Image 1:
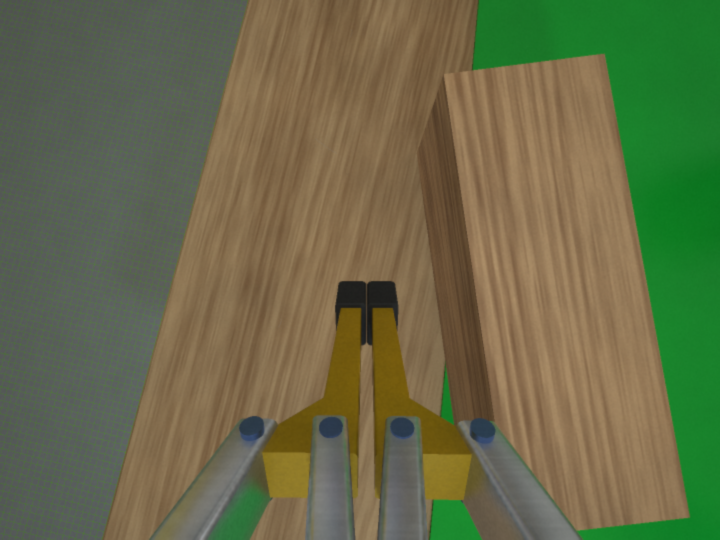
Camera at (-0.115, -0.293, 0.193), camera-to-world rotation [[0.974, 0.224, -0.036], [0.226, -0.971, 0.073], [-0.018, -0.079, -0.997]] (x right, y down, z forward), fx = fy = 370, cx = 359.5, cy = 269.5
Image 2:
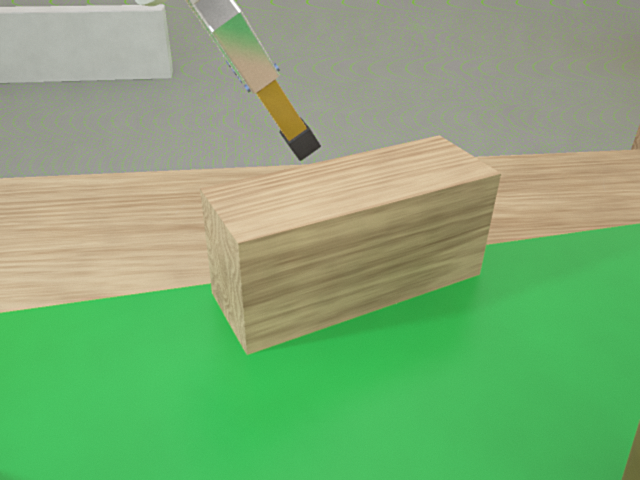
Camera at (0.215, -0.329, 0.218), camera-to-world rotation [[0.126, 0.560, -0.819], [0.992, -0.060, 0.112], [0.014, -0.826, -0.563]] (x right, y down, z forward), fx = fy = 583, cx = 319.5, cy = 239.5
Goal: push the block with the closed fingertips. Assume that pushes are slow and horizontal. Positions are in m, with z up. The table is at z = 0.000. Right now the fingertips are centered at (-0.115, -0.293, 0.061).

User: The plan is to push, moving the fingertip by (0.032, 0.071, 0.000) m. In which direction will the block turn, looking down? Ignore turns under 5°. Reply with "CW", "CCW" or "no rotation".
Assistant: CW

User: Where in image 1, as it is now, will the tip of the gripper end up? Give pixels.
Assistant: (496, 129)

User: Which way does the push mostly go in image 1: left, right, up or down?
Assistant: up

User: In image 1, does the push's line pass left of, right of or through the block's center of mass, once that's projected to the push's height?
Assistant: Left of it

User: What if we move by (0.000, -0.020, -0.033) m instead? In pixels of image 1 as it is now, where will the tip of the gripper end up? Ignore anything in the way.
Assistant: (356, 346)

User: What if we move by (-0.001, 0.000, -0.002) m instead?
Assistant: (362, 299)

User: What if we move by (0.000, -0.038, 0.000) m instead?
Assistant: (341, 409)
